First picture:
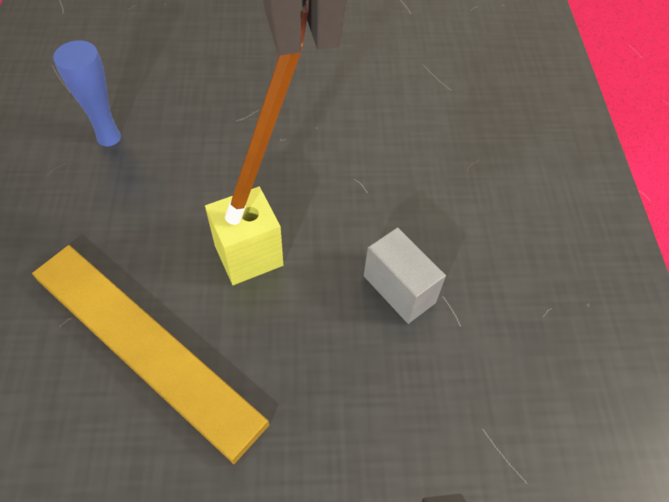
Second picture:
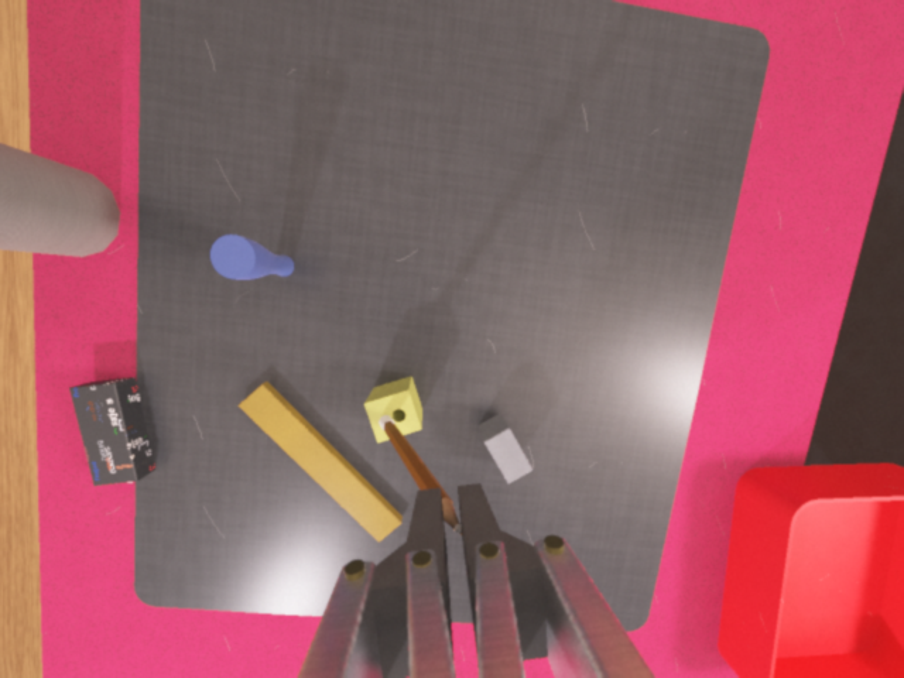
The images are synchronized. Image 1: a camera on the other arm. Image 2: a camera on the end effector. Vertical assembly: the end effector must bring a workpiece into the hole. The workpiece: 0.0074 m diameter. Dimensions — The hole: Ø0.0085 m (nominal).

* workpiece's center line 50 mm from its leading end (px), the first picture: (258, 143)
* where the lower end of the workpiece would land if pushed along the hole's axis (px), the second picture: (385, 420)
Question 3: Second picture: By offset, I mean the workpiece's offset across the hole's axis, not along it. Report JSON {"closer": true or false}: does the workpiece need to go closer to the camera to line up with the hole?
{"closer": true}
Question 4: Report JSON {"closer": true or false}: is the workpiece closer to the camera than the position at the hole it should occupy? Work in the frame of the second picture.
{"closer": false}
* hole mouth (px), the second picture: (398, 415)
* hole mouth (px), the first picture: (249, 214)
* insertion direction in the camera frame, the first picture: [-0.03, 0.53, 0.85]
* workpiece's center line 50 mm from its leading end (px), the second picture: (406, 452)
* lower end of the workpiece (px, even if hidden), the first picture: (232, 219)
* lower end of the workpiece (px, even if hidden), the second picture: (385, 420)
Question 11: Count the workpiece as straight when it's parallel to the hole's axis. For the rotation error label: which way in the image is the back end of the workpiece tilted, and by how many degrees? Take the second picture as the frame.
Right, 17°
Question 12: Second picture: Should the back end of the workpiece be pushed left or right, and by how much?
Left, 17°
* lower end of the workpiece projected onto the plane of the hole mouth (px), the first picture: (232, 220)
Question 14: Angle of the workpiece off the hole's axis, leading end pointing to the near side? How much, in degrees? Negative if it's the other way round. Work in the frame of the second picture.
-8
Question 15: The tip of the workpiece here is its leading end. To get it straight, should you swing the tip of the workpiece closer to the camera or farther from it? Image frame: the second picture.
closer
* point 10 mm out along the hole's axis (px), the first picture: (247, 201)
